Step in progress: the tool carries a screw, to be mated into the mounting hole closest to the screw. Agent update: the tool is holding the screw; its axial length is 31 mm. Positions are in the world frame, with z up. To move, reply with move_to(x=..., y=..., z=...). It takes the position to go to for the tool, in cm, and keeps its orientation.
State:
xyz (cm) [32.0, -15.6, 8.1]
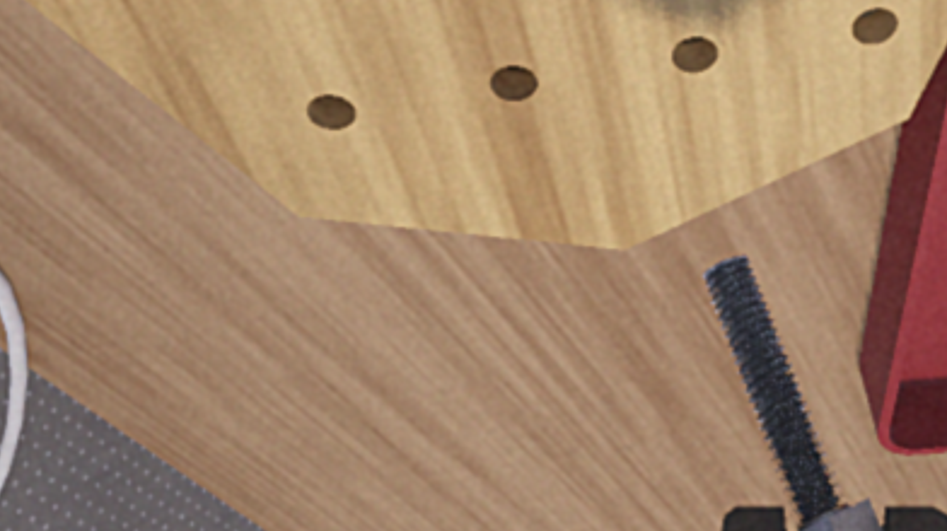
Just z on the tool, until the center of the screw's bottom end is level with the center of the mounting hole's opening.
move_to(x=32.0, y=-15.6, z=4.8)

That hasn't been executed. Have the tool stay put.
move_to(x=32.0, y=-15.6, z=8.1)
